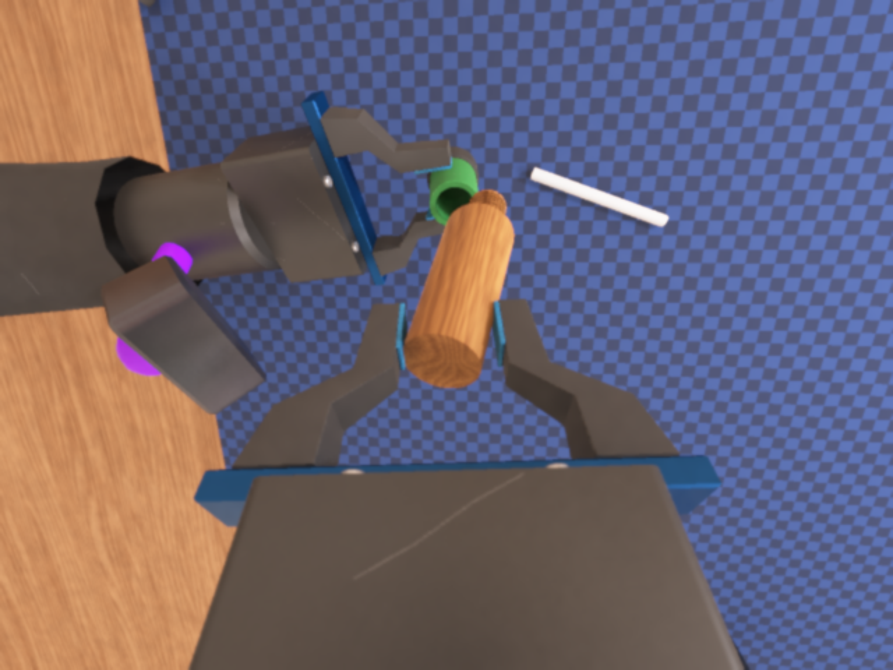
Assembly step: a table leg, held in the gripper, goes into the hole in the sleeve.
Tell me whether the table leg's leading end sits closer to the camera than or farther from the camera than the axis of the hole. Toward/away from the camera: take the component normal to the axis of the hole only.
closer

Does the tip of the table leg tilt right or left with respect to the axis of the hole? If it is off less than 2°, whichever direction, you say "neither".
right

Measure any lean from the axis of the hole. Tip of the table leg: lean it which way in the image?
Left

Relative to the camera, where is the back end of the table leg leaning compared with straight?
Toward the camera

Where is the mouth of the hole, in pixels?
(454, 205)

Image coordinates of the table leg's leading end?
(487, 207)

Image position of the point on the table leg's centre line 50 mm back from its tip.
(465, 280)

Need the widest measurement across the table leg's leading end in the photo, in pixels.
35 px

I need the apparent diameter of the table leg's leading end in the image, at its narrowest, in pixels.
33 px

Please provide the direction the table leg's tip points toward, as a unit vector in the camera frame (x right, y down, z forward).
[0.22, -0.69, 0.69]

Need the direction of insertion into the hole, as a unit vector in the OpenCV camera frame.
[-0.02, -0.71, 0.70]

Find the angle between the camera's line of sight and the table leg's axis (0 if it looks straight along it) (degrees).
28°

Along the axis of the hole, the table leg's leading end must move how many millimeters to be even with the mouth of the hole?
9.0 mm

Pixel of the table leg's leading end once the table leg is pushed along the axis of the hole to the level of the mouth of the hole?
(485, 196)
